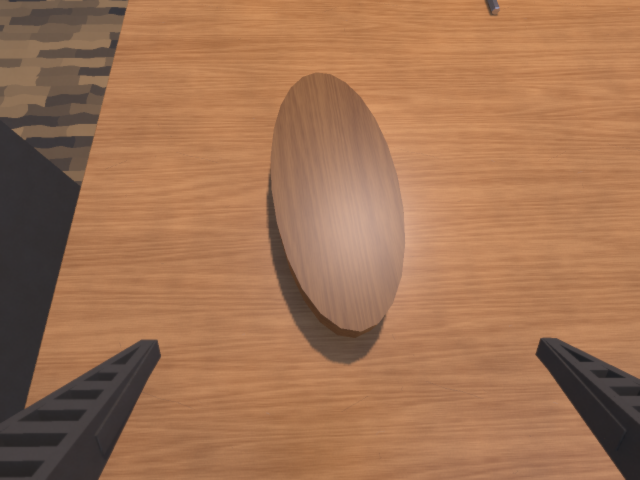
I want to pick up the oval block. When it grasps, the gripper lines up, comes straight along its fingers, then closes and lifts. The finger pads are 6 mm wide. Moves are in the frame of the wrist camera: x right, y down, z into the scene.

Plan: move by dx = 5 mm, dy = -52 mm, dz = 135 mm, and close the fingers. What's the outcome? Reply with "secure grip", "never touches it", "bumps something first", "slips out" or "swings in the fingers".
secure grip
